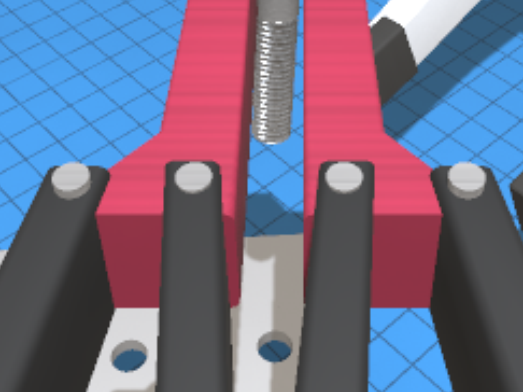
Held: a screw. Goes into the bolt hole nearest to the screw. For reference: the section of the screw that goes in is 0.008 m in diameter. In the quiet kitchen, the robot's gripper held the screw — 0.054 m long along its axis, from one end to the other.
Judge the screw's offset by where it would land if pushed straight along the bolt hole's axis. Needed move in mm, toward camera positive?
2 mm
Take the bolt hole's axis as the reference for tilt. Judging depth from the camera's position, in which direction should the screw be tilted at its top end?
Toward the camera's position
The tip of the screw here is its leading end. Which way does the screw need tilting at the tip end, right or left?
Right
